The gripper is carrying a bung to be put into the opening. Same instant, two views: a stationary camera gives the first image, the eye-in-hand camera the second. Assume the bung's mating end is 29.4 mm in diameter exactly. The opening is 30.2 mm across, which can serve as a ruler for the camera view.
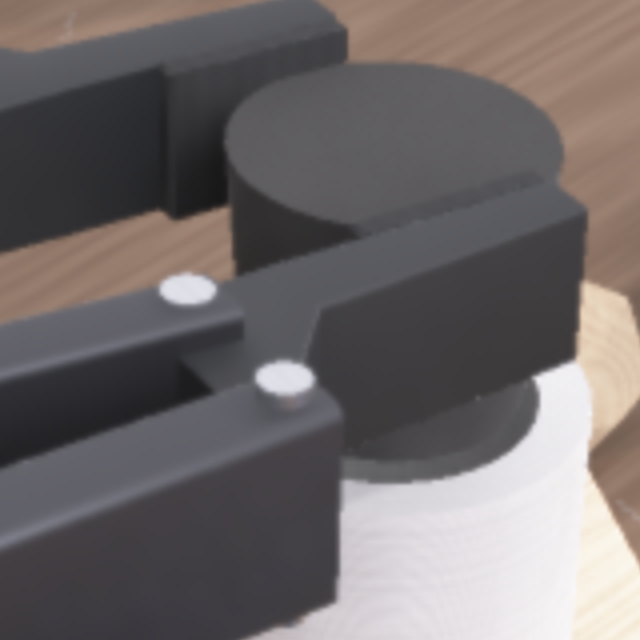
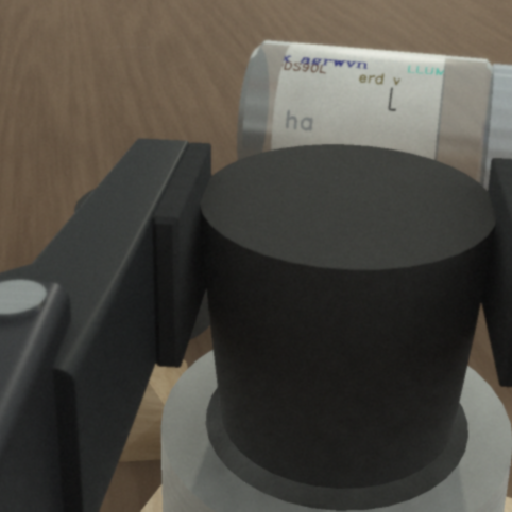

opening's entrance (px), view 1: [384, 393]
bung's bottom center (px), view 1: [385, 382]
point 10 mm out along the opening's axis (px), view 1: [388, 305]
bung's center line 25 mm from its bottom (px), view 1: [394, 155]
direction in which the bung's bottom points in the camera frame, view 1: [-0.06, 0.80, 0.59]
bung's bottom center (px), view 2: [337, 406]
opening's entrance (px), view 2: [337, 415]
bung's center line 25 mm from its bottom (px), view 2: [347, 209]
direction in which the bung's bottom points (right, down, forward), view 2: [-0.04, 0.94, 0.35]
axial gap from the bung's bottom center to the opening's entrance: 1 mm
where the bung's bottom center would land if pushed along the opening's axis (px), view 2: [337, 415]
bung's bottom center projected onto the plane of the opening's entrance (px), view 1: [384, 392]

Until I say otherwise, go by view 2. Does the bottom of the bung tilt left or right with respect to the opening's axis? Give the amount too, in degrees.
right, 0.4°

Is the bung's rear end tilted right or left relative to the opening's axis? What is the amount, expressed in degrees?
left, 0.4°

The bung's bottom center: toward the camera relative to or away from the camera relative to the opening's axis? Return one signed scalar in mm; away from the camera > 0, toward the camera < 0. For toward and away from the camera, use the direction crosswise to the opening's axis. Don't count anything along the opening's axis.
0

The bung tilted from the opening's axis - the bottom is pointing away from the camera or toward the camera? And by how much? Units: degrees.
0.0°

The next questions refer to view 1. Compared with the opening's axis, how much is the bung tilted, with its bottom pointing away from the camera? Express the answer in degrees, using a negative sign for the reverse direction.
-0.3
